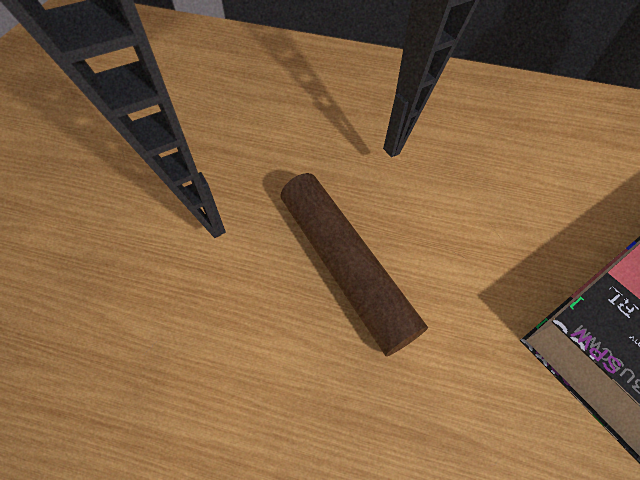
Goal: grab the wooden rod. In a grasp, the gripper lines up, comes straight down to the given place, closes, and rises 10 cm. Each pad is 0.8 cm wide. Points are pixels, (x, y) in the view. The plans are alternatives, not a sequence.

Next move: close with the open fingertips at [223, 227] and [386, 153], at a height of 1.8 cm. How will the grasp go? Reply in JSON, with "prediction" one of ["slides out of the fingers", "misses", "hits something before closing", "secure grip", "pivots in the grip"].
{"prediction": "slides out of the fingers"}

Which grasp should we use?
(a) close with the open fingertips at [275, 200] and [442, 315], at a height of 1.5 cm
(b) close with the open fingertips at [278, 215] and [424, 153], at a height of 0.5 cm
(b)

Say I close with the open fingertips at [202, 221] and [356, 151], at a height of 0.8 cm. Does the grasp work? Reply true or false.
false

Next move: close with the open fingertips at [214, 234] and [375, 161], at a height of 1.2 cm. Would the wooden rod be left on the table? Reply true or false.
false

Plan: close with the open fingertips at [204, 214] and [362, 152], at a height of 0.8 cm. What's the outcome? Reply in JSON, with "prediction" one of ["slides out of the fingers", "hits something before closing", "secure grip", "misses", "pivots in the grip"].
{"prediction": "misses"}
